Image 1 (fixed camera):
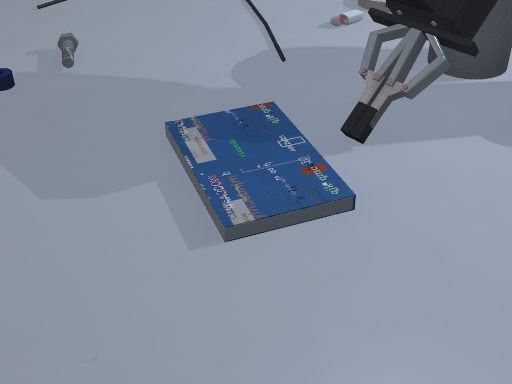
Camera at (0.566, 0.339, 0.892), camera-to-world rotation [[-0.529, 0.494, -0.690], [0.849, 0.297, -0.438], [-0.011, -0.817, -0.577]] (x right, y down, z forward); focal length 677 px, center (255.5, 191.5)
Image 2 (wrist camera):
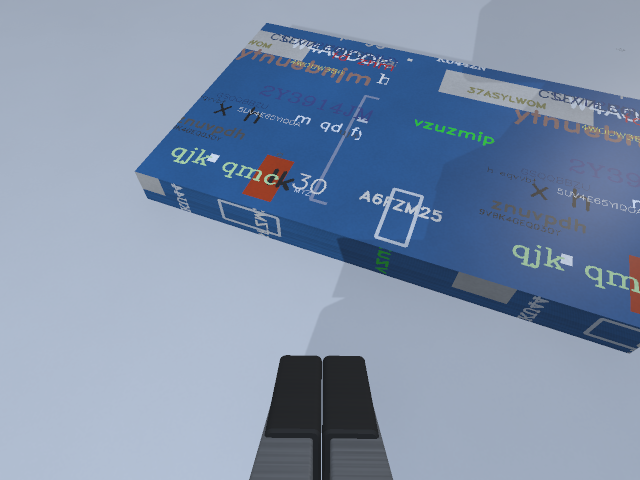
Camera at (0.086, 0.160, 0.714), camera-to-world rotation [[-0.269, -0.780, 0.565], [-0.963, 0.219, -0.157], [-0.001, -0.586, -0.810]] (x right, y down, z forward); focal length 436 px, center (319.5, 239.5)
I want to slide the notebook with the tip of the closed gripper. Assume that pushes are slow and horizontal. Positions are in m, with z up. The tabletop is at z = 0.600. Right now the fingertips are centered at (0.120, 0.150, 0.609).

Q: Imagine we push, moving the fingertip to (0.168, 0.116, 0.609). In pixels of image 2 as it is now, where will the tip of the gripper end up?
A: (382, 203)

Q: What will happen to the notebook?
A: It slides along with almost no turn.
